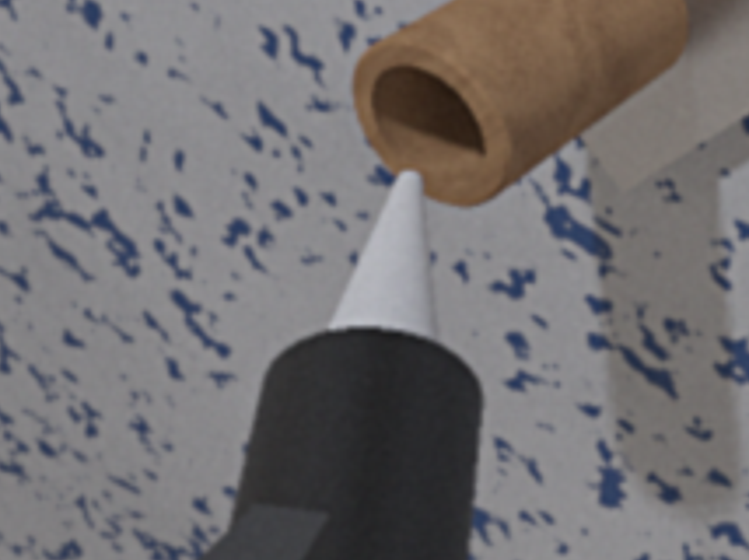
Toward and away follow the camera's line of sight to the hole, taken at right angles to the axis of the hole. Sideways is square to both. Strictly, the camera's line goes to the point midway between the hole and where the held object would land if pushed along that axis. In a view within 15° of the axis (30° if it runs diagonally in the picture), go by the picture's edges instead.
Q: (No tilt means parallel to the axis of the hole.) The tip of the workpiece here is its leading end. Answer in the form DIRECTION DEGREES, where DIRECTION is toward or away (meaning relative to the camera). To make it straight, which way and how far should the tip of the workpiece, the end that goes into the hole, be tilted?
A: toward 21
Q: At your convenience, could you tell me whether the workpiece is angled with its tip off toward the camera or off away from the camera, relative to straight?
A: Away
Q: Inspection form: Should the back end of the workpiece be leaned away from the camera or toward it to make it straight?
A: The back end should be leaned 21° away from the camera.
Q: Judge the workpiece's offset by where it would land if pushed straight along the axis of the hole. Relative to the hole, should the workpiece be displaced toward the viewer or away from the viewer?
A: Away from the viewer
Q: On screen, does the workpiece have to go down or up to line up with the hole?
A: Up
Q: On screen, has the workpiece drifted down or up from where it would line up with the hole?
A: Down
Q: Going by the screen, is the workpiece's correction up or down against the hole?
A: The correction is up on the screen.
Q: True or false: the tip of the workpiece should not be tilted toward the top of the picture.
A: True
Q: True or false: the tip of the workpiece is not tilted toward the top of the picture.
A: False
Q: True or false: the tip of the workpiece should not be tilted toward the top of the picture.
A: True
